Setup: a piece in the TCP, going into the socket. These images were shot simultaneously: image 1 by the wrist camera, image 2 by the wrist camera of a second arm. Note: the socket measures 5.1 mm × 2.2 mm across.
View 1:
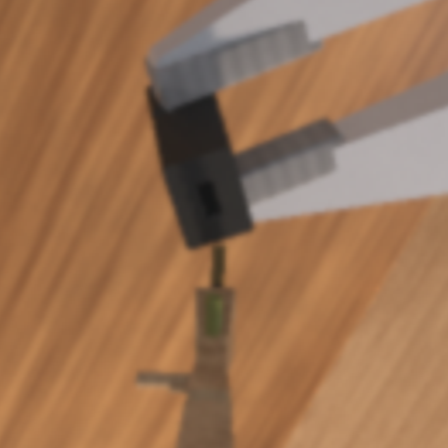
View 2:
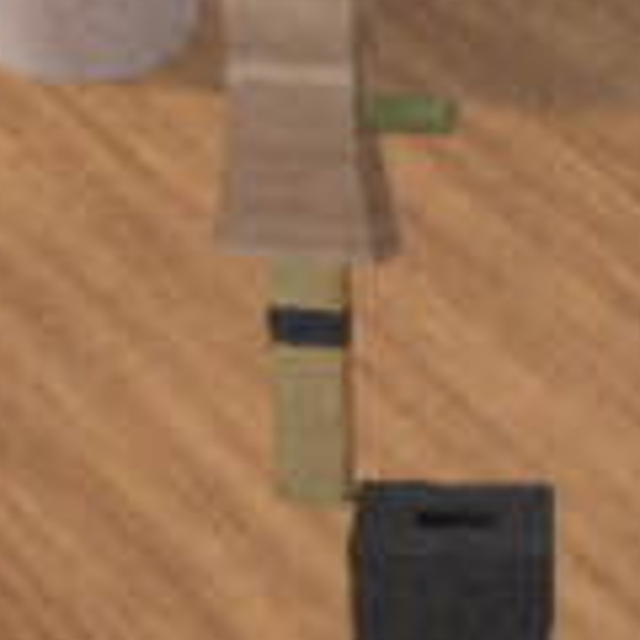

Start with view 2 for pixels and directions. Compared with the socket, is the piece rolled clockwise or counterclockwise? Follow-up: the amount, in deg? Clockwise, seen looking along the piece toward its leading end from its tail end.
16° clockwise
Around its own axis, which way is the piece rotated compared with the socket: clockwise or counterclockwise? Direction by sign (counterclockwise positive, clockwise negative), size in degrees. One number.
-16
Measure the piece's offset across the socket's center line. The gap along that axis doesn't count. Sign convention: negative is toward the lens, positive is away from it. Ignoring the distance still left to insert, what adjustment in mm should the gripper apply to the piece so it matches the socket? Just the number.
-2
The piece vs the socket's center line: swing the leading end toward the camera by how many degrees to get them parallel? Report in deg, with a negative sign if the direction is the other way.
-9
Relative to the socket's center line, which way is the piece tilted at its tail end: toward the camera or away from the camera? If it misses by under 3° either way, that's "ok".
Away
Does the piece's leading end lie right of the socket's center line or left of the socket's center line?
Left
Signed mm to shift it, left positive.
-9 mm
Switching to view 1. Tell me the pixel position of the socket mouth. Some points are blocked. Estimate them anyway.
(209, 200)
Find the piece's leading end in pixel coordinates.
(219, 259)
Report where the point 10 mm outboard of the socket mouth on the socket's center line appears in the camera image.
(217, 235)
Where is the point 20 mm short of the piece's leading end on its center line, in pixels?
(214, 339)
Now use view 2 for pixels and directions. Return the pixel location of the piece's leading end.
(316, 502)
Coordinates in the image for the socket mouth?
(453, 517)
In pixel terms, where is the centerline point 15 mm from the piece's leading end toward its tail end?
(308, 266)
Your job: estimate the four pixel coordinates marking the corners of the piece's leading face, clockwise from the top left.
(275, 502), (287, 494), (356, 502), (345, 510)
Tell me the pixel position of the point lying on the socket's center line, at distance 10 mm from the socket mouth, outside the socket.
(451, 371)
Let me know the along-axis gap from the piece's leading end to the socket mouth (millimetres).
0
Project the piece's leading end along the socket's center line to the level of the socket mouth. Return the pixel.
(316, 507)
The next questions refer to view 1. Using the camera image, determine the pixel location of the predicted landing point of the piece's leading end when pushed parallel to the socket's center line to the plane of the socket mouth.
(219, 257)
